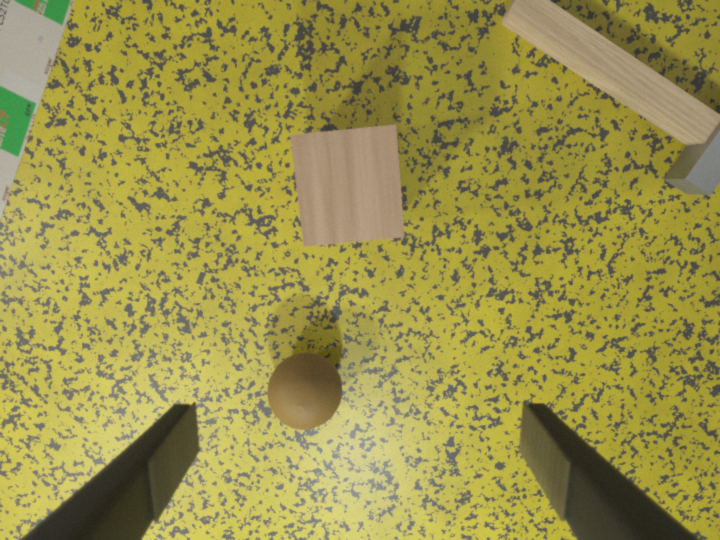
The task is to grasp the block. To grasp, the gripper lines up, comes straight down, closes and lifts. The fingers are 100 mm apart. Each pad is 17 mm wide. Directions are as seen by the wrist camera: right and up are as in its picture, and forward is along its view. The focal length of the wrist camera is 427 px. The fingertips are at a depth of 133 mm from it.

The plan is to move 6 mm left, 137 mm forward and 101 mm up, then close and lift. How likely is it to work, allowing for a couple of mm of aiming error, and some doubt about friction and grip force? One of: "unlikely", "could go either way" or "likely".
likely

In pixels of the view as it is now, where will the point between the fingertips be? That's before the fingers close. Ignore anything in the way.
[349, 187]

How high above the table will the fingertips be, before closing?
48 mm

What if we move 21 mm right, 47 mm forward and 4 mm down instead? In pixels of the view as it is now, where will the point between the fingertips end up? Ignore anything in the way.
[410, 395]

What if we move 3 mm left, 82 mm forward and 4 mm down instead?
[353, 374]

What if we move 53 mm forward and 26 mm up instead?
[359, 321]

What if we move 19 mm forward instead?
[359, 406]

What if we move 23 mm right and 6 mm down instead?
[433, 447]

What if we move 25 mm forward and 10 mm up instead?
[359, 373]

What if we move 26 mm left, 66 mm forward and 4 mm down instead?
[304, 382]
